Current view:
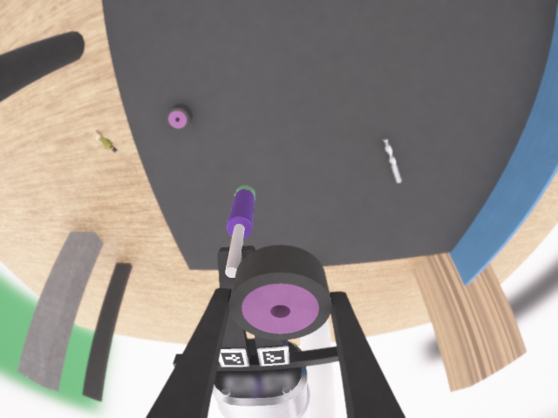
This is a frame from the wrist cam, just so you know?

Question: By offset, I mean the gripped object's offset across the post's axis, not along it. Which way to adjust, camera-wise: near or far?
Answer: Near.
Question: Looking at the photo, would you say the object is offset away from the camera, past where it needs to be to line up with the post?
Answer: Yes
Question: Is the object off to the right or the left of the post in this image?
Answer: The right
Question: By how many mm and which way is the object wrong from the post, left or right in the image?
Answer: 18.8 mm right
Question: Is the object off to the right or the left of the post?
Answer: It's off to the right.
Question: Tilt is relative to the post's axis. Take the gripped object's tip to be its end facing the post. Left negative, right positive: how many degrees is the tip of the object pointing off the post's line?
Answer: 4°
